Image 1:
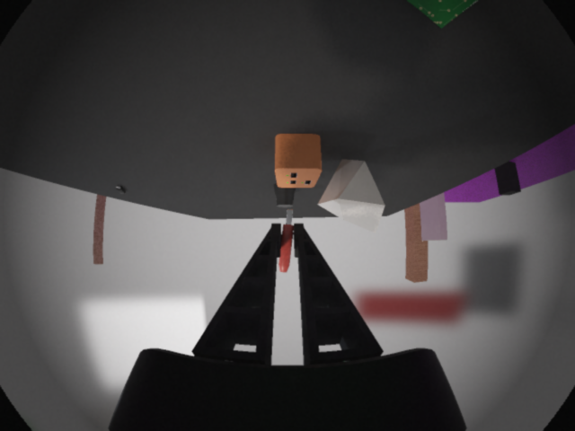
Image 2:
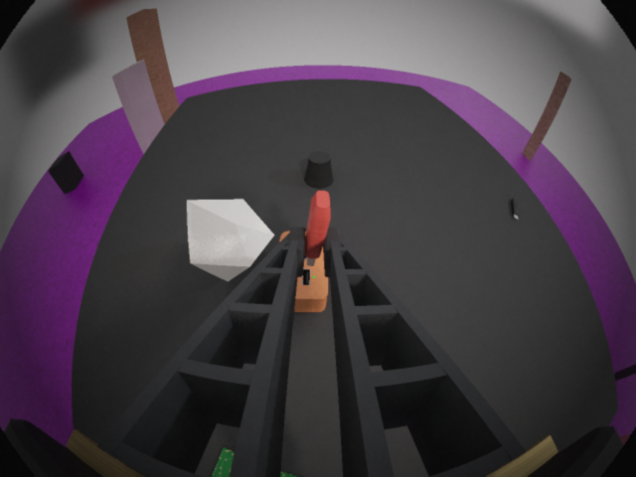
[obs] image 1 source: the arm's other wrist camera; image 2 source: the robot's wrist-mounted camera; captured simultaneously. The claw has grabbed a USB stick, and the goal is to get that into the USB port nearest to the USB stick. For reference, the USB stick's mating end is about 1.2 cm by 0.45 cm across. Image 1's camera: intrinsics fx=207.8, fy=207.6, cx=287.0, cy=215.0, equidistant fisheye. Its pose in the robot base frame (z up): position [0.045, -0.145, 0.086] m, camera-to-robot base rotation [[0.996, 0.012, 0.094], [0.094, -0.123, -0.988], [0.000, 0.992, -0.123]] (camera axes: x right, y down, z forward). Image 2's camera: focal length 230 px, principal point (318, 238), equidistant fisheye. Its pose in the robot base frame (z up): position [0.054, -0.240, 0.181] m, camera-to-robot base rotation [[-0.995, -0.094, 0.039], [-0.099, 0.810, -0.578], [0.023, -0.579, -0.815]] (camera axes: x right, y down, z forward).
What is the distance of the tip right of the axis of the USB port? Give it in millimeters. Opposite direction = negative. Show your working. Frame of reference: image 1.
Tip at (290, 210), USB port at (293, 175)
Gap along the axis ≈ 30.6 mm
Pushed straight in, it lands at (290, 174)
Its miss has a component of 3.7 px left
Scale that way ≈ 1.18 px/mm
Offset = 3.7 / 1.18 = 3.1 mm
=> -3.1

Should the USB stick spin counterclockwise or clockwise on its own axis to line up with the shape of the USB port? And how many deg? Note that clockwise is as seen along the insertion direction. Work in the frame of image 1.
0°

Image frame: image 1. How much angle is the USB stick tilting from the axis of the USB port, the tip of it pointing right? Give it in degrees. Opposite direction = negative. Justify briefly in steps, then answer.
Tip at (290, 210)
30 mm back along its center line: (286, 247)
If it were straight, that would be at (290, 247)
The difference has a component of 4.2 px left
At about 1.25 px/mm, that's 4.2 / 1.25 = 3.4 mm
Its back end leans asin(3.4 / 30) = 7° that way, so its tip points right
=> +7

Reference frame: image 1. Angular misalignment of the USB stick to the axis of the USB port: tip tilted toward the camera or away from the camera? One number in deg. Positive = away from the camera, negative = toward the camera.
0
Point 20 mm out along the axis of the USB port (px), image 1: (293, 198)
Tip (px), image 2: (310, 257)
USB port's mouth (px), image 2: (306, 277)
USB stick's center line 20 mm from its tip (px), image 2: (314, 238)
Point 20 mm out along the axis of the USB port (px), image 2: (305, 263)
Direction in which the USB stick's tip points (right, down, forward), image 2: [-0.13, 0.58, 0.80]
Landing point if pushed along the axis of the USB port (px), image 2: (310, 279)
